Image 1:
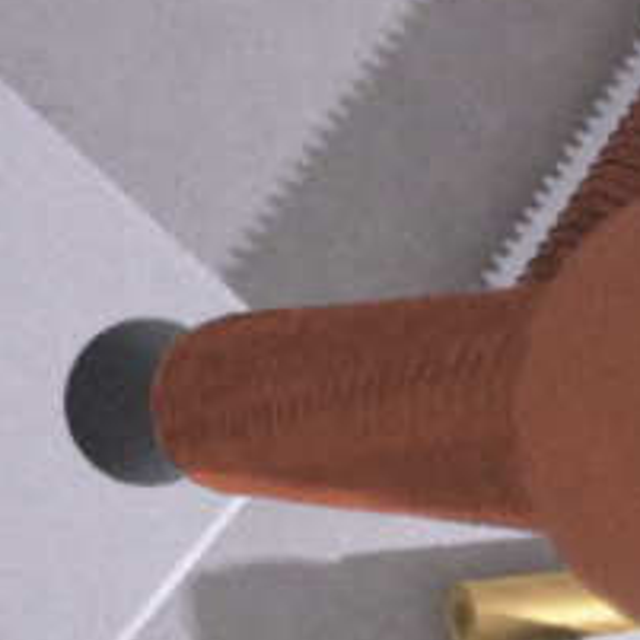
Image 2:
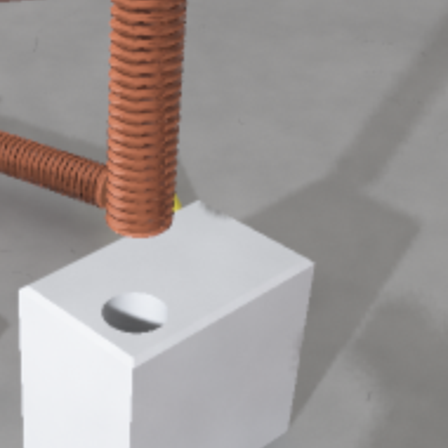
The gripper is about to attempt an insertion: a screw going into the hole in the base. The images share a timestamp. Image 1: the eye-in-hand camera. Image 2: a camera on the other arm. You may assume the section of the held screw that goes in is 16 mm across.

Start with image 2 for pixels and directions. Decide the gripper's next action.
It's lined up and straight, so push it straight in.
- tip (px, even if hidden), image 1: (236, 403)
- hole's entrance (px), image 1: (150, 402)
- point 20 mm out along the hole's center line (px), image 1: (214, 403)
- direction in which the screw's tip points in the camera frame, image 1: [-0.52, -0.01, 0.85]
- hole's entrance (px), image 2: (135, 312)
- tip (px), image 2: (139, 221)
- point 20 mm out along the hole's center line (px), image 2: (138, 243)
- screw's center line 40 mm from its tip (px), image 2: (146, 57)
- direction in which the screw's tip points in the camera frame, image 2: [0.01, 0.77, 0.64]
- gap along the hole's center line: 26.3 mm
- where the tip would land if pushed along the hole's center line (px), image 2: (135, 312)
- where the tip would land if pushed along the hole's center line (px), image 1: (149, 402)
